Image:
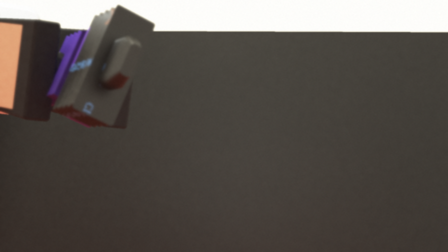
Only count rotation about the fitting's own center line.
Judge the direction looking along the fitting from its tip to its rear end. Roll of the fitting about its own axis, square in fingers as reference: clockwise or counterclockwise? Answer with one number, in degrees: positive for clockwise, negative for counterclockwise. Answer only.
20
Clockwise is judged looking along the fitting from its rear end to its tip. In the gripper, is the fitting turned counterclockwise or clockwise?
counterclockwise
